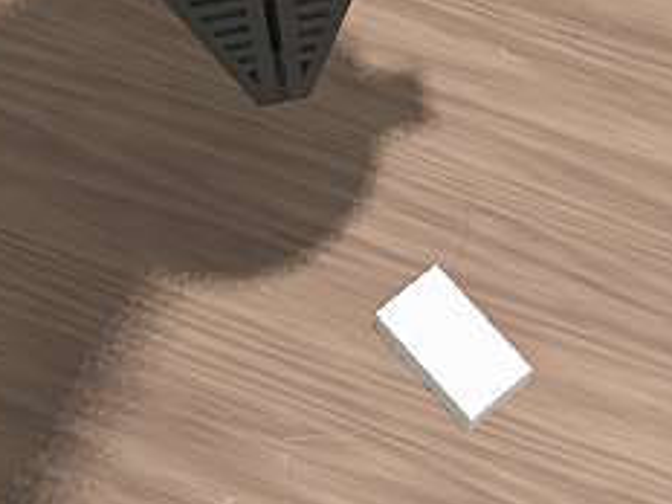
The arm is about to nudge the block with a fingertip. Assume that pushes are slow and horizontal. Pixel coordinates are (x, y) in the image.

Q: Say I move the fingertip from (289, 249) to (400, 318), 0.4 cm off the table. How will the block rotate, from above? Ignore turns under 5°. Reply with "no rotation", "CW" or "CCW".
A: no rotation
